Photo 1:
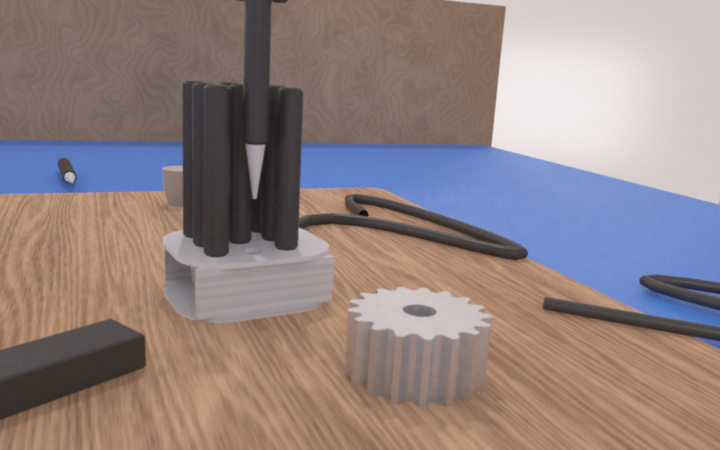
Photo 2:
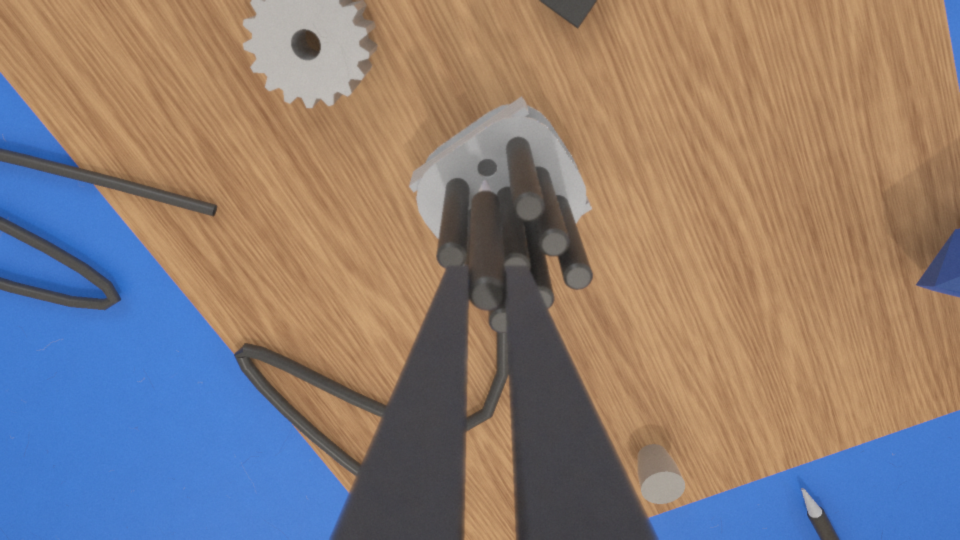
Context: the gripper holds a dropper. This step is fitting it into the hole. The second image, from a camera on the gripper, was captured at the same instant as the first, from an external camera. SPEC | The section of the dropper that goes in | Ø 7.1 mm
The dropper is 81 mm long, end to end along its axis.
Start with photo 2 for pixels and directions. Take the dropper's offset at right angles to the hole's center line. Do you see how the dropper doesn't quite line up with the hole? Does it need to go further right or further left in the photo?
It needs to go further right.
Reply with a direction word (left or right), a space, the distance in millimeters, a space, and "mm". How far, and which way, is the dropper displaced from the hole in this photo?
left 1 mm
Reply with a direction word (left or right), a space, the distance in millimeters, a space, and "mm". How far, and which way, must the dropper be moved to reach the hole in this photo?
right 1 mm
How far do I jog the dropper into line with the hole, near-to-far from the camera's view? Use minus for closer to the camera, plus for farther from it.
+2 mm
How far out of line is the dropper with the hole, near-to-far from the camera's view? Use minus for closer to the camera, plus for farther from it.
-2 mm
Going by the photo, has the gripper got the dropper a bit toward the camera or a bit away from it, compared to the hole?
A bit toward the camera, 2 mm.
